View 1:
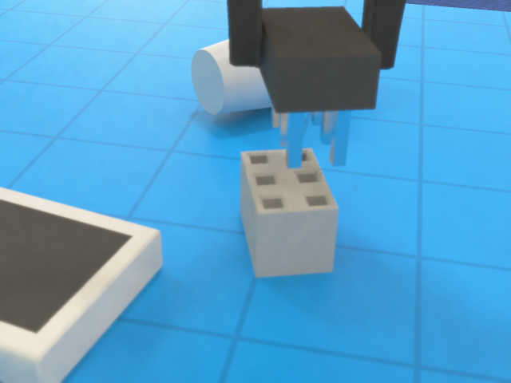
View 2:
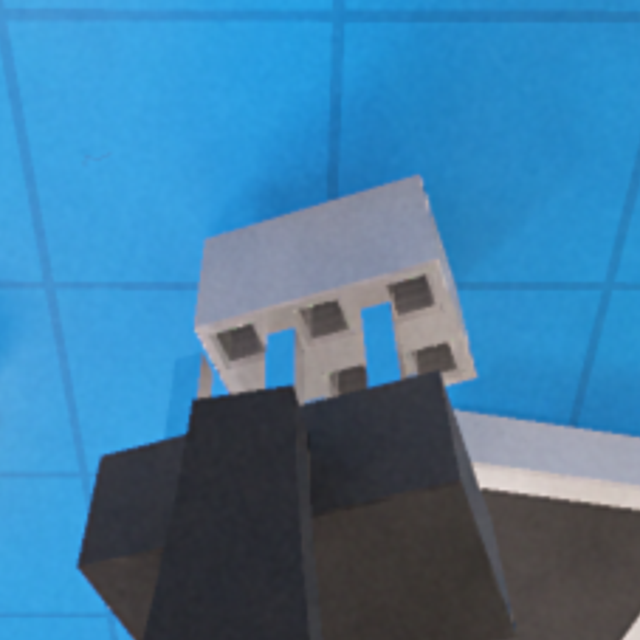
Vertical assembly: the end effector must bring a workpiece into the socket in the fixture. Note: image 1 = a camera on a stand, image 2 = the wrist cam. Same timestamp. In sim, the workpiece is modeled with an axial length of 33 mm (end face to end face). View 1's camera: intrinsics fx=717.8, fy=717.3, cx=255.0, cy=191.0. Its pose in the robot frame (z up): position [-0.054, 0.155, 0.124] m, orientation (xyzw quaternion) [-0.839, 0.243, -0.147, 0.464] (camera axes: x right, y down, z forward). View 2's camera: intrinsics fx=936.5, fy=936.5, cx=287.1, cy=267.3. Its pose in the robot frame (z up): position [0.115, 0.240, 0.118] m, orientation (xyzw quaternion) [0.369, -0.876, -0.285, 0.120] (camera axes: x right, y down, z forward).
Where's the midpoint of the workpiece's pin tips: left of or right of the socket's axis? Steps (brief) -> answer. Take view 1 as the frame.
Leading end at [306, 142], socket at [286, 177]
Gap along the axis ≈ 8.9 mm
Pushed straight in, it lands at [304, 170]
Its miss has a component of 17.5 px right
Scale that way ≈ 3.53 px/mm
Offset = 17.5 / 3.53 = 5.0 mm
=> Right
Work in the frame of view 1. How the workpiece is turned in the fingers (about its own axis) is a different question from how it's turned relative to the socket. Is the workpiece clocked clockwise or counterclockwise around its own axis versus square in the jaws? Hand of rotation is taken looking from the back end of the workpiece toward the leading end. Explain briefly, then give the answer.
Across its leading end, its midline runs from [279, 144] to [333, 141]
Square in the fingers, that would run from [278, 142] to [334, 143]
So it's rolled about 8° counterclockwise
=> Counterclockwise
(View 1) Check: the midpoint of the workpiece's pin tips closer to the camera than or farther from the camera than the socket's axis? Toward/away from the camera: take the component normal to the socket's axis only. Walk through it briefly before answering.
View 1: leading end at [306, 142], socket at [286, 177]
View 2: leading end at [300, 376], socket at [338, 355]
Let g be the gap along the axis, d the offset away from view 1's camera, and s the offset to the right in view 1
s ≈ 5.0 mm
In view 1 it looks 10.0 mm out along the axis: 0.86 g + 0.51 d - 0.01 s = 10.0
In view 2 it looks -4.9 mm across the axis (right is positive): -1.0 d - 0.04 s = -4.9
Solving: g = 8.9 mm, d = 4.7 mm
=> Farther
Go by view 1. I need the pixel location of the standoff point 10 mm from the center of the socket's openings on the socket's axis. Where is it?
[288, 146]
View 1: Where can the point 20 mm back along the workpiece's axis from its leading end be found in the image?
[310, 75]
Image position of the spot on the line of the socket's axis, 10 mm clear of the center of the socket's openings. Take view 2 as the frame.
[342, 407]
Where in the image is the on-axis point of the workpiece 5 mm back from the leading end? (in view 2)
[301, 404]
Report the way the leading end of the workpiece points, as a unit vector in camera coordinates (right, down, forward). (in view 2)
[0.00, -0.59, 0.81]
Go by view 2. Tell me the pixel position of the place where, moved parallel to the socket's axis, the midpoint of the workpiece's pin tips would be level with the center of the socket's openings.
[300, 330]
